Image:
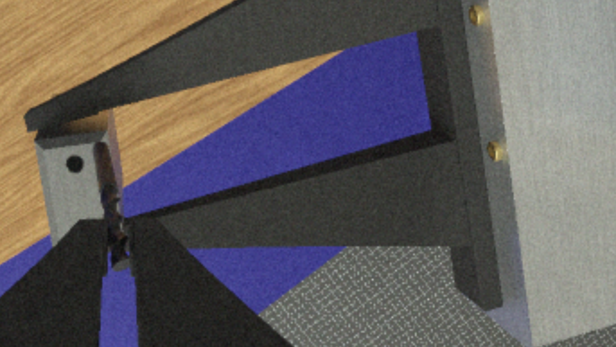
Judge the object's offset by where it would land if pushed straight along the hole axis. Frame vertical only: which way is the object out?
Toward the top

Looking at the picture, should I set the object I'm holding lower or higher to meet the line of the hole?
lower

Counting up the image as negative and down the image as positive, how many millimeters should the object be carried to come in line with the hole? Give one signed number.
+4.4 mm

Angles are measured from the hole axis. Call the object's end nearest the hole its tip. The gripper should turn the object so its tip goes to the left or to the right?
So the tip goes to the right.

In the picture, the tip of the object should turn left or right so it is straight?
right

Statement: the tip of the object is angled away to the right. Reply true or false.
false

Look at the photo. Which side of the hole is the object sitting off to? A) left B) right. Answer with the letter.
B

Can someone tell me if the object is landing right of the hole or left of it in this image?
It's landing right of it.

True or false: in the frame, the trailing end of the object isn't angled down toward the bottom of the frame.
False
